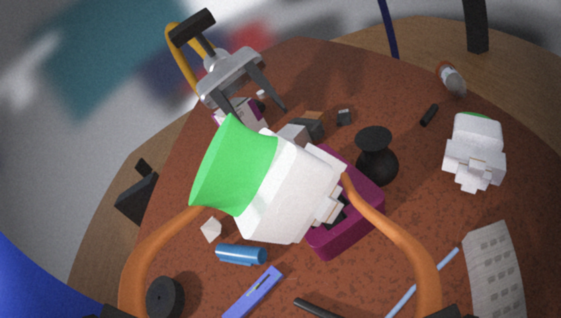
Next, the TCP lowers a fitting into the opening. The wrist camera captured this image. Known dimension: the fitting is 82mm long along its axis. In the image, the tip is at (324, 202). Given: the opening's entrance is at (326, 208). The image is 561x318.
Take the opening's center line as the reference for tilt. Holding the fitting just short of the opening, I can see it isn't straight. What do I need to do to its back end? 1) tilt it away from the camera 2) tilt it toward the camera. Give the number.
1
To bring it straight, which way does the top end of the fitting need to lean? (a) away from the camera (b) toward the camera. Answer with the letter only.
a
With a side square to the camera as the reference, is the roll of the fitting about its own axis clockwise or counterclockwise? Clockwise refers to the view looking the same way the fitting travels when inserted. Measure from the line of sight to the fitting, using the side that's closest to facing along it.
clockwise
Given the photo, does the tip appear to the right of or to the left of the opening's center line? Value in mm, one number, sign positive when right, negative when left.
1
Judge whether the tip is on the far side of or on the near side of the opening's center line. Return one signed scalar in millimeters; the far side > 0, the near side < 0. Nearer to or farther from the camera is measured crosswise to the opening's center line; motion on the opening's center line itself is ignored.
-4
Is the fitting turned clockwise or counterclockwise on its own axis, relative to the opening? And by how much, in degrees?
counterclockwise, 8°
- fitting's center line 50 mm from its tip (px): (264, 182)
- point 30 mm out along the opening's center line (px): (314, 183)
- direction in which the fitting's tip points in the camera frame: [0.76, 0.34, 0.55]
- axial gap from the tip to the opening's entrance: 13 mm
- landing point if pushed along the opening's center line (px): (329, 212)
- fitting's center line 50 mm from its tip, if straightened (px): (299, 148)
